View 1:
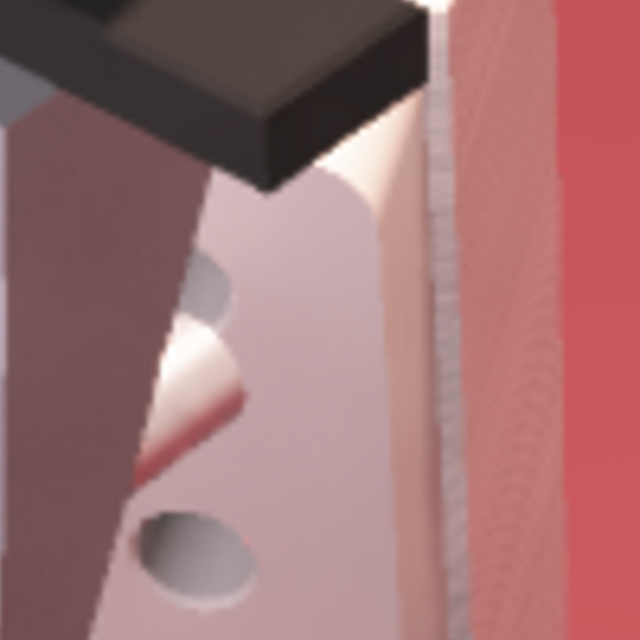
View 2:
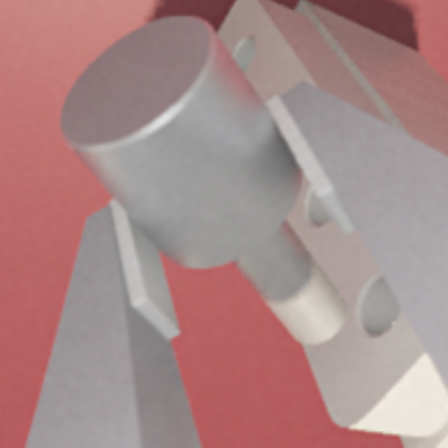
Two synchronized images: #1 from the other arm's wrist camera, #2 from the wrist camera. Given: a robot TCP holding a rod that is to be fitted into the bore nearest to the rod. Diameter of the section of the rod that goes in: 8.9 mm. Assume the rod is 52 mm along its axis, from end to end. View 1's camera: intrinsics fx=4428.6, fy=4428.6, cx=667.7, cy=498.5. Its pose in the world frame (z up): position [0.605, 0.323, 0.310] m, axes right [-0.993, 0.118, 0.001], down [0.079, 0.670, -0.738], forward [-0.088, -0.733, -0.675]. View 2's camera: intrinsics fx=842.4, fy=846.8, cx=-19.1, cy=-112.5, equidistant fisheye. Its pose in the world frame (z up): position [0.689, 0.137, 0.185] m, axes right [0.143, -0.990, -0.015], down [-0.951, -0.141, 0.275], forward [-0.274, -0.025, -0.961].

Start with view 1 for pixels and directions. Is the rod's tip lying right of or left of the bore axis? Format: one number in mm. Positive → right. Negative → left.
4

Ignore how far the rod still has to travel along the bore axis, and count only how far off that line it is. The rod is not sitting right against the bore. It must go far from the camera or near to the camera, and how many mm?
Far from the camera, by 2 mm.

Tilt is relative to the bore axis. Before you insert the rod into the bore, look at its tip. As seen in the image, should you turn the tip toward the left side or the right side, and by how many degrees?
The left side, 28 degrees
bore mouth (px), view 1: [165, 291]
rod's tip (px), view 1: [199, 368]
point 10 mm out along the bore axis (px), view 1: [132, 378]
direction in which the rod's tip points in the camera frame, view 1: [0.62, -0.52, 0.59]
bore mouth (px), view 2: [378, 304]
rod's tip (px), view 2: [318, 318]
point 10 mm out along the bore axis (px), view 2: [328, 291]
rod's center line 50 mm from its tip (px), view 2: [143, 90]
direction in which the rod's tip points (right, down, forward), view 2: [0.60, 0.77, 0.23]
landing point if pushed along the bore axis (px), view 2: [360, 327]
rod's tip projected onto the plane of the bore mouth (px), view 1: [227, 293]

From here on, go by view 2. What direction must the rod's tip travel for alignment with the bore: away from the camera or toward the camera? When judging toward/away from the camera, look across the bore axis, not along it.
toward

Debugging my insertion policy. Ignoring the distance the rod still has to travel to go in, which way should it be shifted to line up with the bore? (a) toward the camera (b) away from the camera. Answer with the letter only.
a
